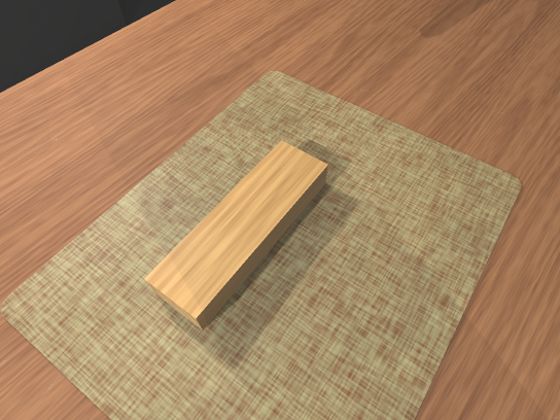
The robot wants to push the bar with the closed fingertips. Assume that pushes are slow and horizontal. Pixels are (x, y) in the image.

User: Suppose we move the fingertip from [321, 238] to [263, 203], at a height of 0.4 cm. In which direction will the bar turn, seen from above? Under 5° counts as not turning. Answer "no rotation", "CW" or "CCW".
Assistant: CCW

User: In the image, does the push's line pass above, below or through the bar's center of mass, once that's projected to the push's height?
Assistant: Above it

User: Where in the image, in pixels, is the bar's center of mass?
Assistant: [246, 225]

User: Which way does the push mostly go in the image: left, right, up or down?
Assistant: left
